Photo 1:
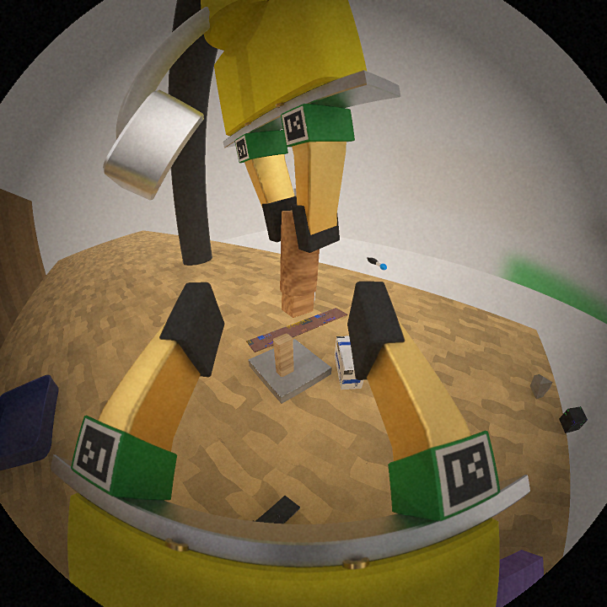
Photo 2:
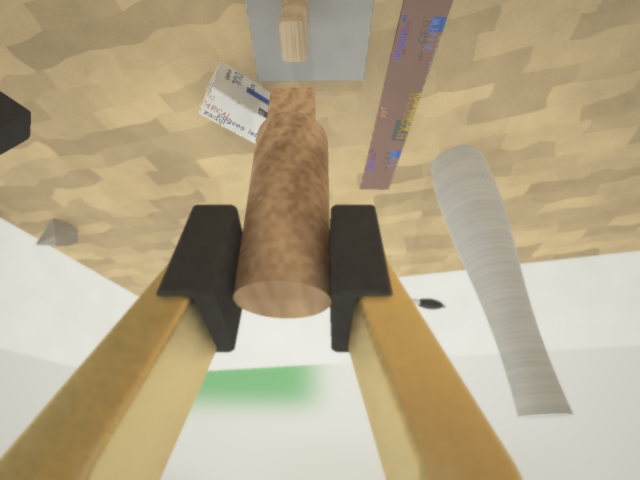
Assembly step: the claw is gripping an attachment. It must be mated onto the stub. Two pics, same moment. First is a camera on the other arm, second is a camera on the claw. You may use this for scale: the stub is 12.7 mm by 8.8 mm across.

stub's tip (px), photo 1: (282, 339)
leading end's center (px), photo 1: (297, 310)
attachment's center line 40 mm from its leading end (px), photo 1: (300, 253)
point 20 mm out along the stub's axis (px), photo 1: (281, 314)
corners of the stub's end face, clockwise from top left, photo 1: (272, 339), (286, 332), (293, 338), (278, 345)
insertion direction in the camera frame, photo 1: [0.00, 0.88, 0.47]
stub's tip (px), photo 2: (293, 42)
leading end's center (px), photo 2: (294, 111)
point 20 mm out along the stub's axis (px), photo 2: (291, 75)
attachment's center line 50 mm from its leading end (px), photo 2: (286, 241)
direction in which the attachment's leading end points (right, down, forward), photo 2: [0.01, -0.86, 0.51]
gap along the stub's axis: 18.4 mm
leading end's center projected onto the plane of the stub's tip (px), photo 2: (296, 80)
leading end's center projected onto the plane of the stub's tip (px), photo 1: (297, 332)
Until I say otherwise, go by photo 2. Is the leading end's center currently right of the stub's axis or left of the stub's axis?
right
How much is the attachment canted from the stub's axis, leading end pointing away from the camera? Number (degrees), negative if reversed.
-3
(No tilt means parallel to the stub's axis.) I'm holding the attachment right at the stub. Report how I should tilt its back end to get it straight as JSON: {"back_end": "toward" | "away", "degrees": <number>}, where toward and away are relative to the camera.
{"back_end": "toward", "degrees": 3}
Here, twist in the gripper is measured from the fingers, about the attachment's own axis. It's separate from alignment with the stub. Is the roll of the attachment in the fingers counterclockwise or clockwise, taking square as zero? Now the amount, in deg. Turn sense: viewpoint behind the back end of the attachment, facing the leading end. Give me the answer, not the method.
0°
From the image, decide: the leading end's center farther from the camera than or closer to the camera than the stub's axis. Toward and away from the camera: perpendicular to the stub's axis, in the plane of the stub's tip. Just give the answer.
farther
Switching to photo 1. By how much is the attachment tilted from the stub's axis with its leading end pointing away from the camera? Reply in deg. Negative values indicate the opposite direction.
-2
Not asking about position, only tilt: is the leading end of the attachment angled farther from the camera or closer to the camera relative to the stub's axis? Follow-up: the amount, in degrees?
closer, 2°
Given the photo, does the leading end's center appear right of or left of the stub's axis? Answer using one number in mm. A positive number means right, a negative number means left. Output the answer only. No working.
10.8
